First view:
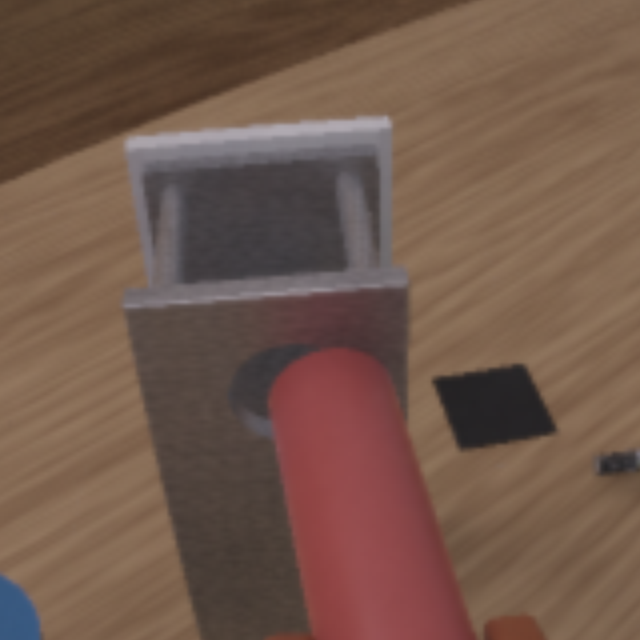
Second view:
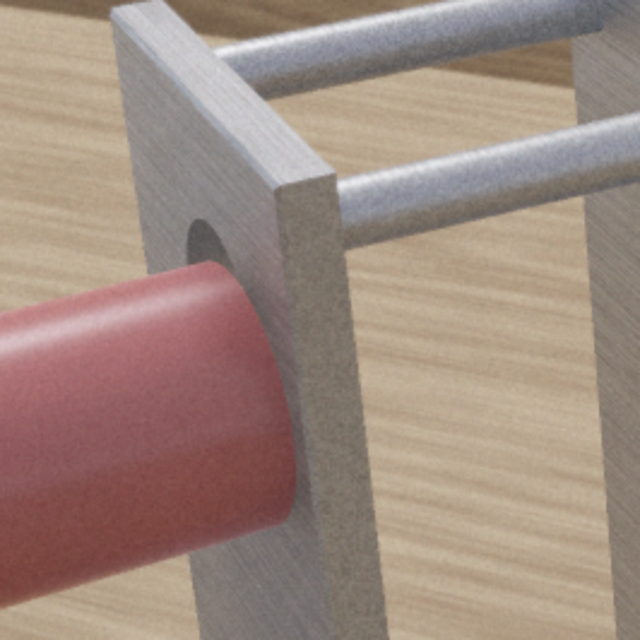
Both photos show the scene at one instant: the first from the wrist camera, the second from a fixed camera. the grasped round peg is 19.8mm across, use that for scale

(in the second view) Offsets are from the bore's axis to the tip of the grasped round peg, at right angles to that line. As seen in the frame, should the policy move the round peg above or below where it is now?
Above
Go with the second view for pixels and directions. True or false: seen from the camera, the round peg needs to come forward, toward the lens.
False
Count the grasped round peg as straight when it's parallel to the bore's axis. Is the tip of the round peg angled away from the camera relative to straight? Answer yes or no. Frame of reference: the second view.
yes
